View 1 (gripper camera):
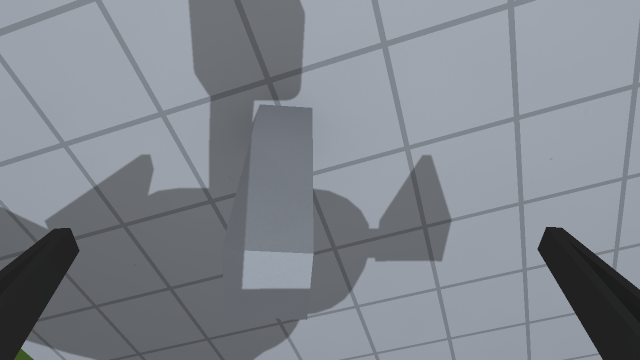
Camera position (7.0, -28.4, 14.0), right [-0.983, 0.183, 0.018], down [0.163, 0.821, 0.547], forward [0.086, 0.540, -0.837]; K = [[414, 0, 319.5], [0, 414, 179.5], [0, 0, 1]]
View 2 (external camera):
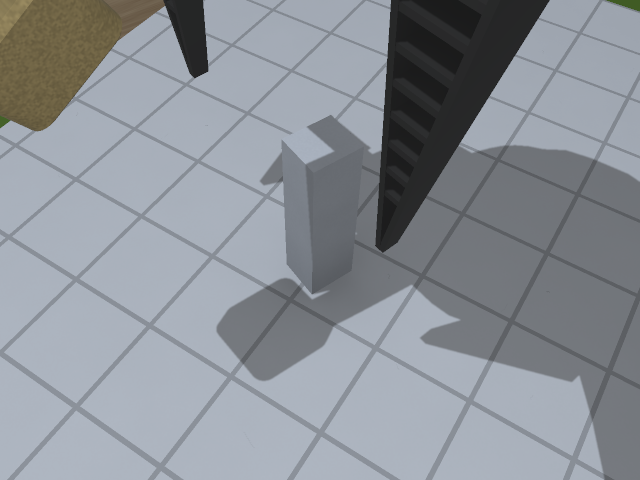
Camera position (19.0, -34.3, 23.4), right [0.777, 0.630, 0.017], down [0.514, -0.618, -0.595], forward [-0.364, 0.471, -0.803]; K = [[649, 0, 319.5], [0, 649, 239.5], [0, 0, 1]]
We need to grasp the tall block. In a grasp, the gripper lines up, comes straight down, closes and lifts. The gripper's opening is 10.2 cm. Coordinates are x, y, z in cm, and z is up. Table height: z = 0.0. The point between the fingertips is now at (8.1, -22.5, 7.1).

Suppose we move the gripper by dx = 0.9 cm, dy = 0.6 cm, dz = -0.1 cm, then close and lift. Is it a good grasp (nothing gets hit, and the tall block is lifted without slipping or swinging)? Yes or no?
Yes

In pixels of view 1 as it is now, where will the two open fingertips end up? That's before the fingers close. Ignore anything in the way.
(56, 261) and (498, 259)

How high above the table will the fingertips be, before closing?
7.0 cm

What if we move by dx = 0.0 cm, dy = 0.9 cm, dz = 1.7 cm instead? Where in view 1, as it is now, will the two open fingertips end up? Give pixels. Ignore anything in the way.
(57, 330) and (575, 326)
